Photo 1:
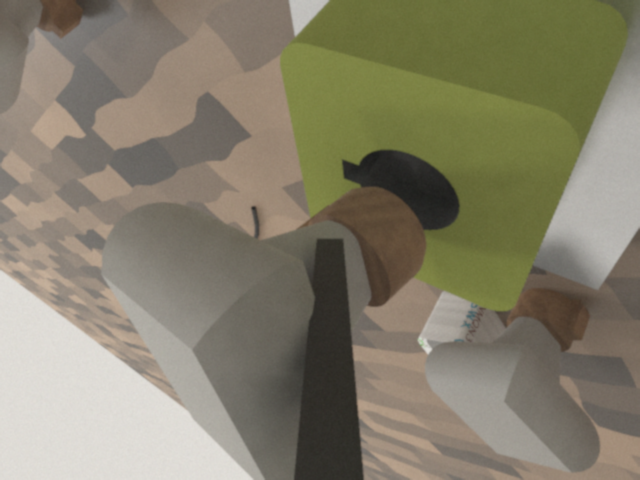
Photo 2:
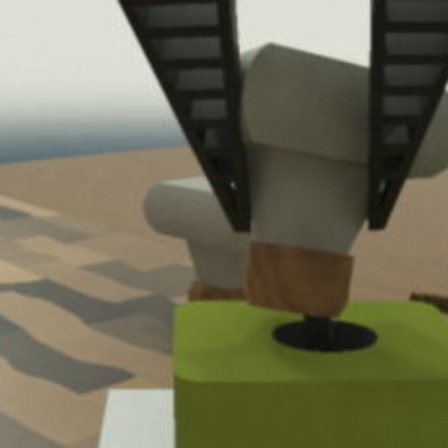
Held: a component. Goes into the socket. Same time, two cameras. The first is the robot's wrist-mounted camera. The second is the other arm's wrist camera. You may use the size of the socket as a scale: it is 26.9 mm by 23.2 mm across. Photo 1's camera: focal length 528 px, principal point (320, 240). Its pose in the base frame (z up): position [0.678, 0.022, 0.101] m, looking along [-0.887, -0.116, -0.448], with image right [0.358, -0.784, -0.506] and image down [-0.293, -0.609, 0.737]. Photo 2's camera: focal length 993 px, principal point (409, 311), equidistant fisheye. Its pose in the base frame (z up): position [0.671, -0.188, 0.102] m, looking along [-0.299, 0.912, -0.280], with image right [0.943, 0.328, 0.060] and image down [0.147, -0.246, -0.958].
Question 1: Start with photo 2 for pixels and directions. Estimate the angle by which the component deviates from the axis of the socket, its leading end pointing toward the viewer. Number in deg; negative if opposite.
14

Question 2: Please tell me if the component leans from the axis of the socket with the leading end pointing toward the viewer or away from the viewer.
Toward

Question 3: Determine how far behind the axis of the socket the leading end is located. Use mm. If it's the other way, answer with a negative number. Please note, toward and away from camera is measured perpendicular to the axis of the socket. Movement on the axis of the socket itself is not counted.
0.7

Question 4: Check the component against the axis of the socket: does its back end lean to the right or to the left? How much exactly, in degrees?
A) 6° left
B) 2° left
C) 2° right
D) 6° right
D

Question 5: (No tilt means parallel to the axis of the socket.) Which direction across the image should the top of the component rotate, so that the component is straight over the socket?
Left

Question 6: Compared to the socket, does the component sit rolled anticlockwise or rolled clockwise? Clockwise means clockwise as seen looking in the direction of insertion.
Anticlockwise
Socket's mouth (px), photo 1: (406, 192)
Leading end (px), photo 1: (388, 226)
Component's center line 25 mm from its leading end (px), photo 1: (306, 296)
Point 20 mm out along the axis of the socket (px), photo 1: (361, 264)
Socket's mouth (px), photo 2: (325, 335)
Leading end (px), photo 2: (293, 310)
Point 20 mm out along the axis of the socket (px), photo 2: (328, 245)
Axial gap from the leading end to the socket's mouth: 5.1 mm
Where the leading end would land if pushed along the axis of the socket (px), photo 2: (292, 333)
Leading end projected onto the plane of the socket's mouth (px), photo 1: (399, 209)
